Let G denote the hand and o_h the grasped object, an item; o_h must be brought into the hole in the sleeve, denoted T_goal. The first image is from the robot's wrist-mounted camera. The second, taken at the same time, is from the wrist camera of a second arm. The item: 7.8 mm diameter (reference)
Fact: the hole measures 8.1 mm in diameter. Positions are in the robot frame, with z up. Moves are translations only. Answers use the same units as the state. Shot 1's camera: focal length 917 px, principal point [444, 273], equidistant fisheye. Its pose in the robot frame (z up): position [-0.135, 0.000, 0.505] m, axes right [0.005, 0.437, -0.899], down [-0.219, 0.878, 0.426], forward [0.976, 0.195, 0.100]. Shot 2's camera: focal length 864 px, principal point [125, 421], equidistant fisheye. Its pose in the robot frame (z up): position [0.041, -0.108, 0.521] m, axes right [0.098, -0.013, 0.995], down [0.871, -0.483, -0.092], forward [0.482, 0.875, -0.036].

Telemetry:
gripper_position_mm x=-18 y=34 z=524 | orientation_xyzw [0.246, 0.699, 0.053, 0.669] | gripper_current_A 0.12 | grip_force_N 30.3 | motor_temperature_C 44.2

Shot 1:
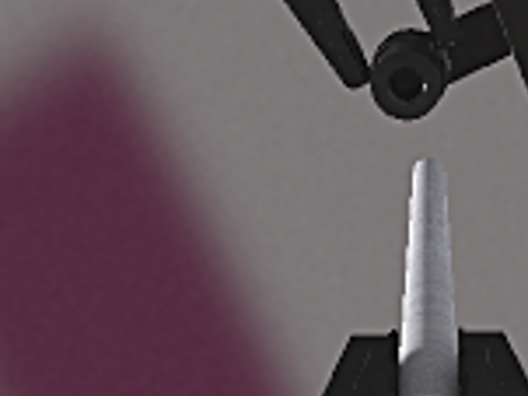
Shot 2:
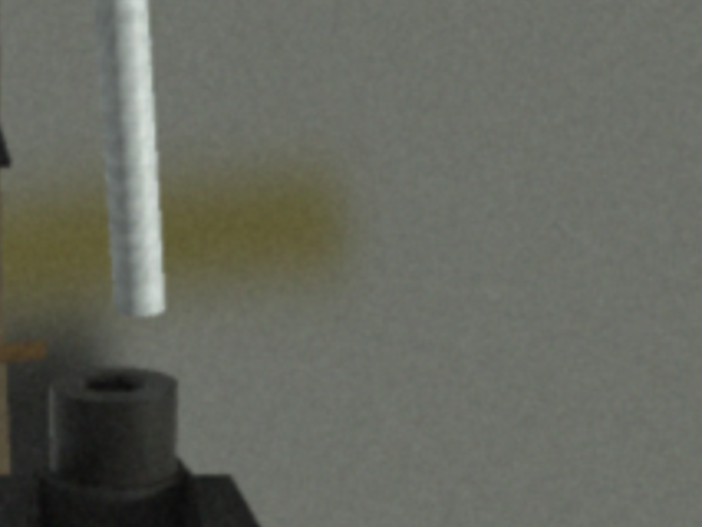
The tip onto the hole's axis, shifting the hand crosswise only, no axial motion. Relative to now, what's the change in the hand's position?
x=-4 y=-21 z=-4
